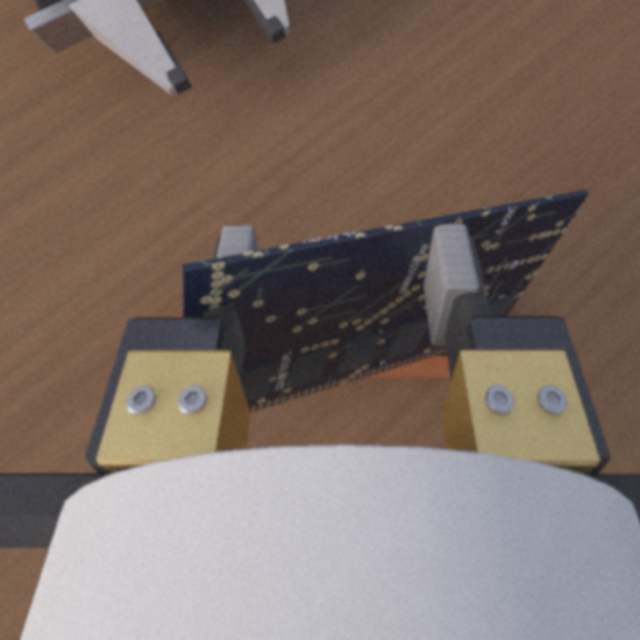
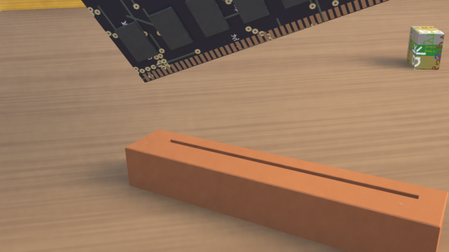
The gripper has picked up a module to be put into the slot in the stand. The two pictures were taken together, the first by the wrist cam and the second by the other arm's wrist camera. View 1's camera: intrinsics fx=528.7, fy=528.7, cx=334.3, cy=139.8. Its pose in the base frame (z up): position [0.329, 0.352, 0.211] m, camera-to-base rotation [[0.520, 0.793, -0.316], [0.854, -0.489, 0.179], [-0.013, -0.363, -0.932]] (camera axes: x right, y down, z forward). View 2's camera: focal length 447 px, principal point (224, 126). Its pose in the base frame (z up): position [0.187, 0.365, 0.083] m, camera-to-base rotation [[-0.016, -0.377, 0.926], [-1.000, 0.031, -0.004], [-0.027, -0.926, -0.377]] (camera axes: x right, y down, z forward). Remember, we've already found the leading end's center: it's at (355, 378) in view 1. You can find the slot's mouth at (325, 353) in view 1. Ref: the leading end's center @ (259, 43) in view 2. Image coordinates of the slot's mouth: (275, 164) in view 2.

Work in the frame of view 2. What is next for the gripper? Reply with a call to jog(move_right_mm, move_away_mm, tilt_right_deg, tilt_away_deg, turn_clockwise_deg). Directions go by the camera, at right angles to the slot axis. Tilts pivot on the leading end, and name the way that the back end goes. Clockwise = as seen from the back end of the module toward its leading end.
jog(6.1, -9.3, 23, 23, 19)
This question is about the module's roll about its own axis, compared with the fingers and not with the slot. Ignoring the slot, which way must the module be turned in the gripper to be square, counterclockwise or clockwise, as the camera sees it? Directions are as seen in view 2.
It must be turned clockwise in the gripper.
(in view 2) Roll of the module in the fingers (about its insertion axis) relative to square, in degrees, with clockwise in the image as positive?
-22.1°
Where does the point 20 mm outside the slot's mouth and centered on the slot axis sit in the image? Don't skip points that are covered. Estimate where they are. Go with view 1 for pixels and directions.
(323, 353)
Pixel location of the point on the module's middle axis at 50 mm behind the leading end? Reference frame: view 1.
(402, 264)
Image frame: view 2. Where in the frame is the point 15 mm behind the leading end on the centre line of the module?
(241, 7)
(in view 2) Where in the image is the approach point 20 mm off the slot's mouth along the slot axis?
(276, 111)
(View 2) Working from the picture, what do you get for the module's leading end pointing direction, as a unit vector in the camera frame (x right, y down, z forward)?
[0.44, 0.65, 0.62]
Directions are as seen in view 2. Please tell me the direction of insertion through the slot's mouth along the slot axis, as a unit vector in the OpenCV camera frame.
[0.03, 0.93, 0.38]
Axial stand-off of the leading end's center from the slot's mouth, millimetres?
41 mm
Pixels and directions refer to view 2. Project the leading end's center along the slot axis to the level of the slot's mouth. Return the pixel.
(259, 152)
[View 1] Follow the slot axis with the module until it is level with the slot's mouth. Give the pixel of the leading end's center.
(352, 371)
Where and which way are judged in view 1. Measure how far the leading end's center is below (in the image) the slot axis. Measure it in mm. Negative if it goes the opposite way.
6
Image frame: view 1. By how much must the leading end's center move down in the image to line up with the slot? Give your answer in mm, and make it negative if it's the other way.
-6
